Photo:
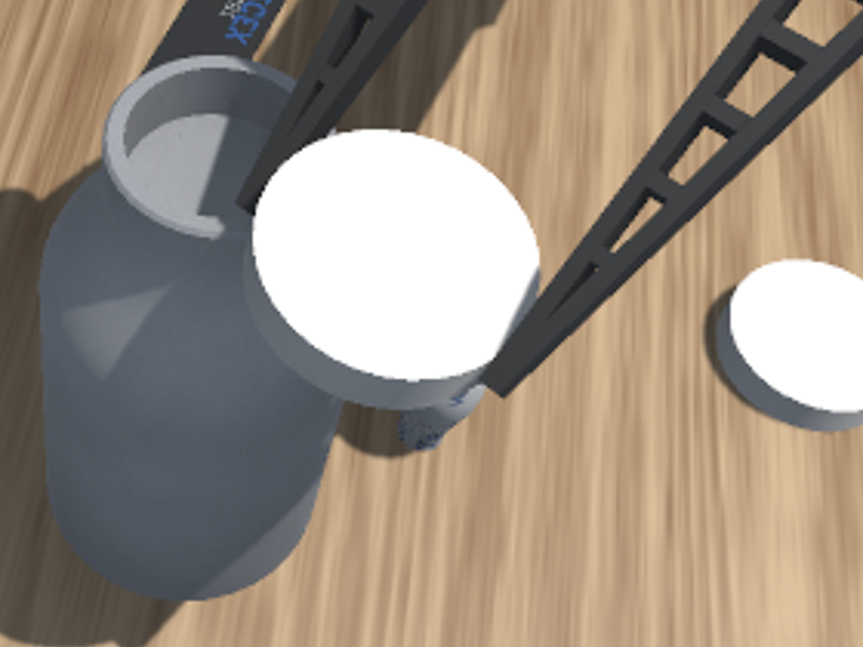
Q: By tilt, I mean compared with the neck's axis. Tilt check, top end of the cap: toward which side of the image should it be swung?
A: Left

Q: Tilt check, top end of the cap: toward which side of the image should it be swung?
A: Left

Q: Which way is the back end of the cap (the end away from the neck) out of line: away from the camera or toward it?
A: Toward it

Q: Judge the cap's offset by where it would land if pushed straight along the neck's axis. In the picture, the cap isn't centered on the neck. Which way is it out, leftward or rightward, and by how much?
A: Rightward, 32.8 mm

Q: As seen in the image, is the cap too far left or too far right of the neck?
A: Too far right

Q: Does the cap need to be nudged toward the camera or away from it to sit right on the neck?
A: Away from it
